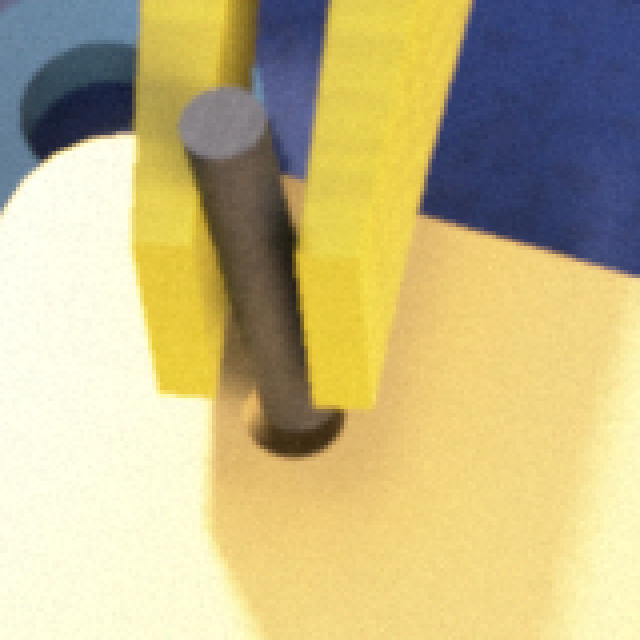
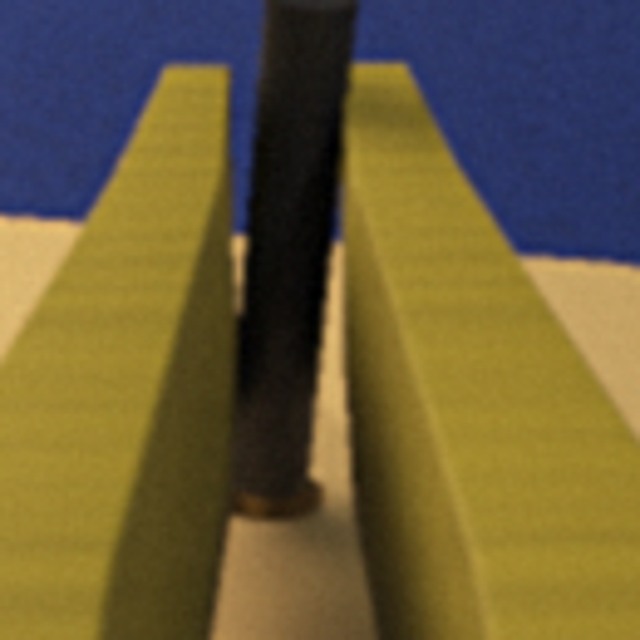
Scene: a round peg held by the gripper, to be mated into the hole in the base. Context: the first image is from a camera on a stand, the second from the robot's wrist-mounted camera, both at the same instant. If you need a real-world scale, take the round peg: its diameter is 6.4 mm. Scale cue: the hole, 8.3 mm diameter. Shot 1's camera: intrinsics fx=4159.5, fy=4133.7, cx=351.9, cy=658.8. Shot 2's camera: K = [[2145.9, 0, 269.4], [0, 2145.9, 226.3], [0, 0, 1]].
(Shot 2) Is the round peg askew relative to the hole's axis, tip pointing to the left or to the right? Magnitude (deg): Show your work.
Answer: Tip at [266, 476]
30 mm back along its center line: [302, 97]
If it were straight, that would be at [259, 87]
The difference has a component of 43.2 px to the right
At about 14.62 px/mm, that's 43.2 / 14.62 = 3.0 mm
Its back end leans asin(3.0 / 30) = 6° that way, so its tip points to the left
So: left, 6 degrees

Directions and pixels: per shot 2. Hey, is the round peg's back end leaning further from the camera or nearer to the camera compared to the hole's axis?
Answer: nearer

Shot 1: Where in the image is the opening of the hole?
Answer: [295, 413]

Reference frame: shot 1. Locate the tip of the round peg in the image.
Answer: [298, 398]

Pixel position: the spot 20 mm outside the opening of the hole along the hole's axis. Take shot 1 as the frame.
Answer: [280, 290]

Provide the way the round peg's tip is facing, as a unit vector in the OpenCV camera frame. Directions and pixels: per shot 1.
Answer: [0.14, 0.48, 0.87]

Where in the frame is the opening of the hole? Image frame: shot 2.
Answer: [271, 495]

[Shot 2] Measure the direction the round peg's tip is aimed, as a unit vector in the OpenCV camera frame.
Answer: [-0.08, 0.91, 0.41]

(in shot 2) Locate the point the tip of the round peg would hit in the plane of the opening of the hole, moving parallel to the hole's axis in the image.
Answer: [267, 498]

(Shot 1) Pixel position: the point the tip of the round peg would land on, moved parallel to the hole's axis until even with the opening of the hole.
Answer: [300, 408]

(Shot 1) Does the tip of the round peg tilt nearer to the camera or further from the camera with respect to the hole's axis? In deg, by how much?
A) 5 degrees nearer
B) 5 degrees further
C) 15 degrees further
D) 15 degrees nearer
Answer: A

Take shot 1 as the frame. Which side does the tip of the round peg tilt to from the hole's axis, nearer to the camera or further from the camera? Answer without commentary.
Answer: nearer
